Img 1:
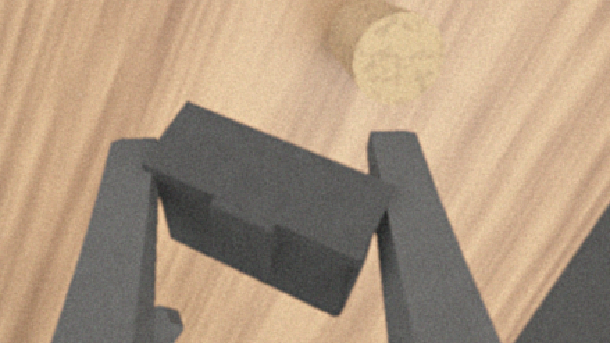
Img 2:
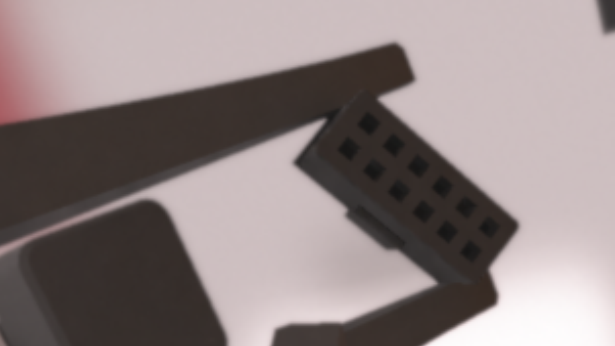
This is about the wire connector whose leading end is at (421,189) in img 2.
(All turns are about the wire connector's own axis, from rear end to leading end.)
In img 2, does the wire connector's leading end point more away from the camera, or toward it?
toward
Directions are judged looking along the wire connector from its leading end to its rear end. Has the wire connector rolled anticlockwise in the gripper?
yes
